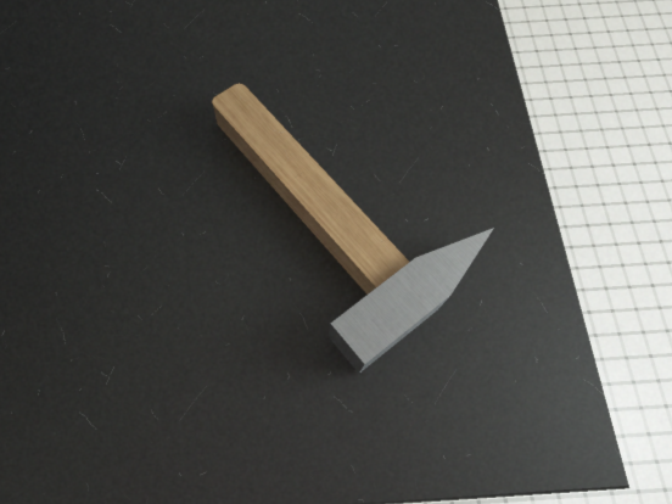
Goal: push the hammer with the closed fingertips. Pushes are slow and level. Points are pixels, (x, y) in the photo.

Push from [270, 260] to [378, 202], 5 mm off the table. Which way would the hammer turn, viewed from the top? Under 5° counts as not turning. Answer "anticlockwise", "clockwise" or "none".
clockwise
